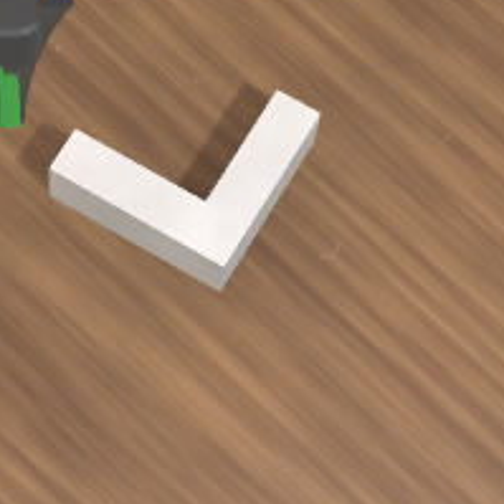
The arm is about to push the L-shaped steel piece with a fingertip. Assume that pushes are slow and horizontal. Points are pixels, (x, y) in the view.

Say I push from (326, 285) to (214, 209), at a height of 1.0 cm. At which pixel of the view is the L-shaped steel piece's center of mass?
(194, 194)

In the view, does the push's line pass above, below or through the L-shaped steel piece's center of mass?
Through it

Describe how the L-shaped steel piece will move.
It slides along with almost no turn.
